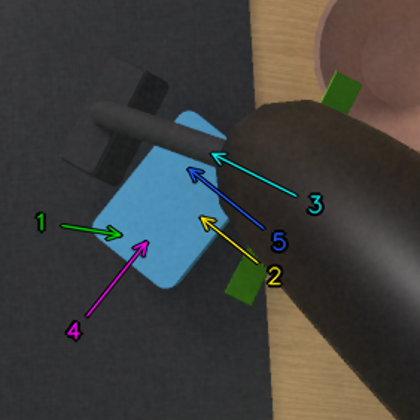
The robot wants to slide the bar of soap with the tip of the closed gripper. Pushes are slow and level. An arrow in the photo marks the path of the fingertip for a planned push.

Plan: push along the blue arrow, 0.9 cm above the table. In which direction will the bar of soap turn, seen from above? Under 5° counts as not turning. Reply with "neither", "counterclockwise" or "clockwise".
counterclockwise
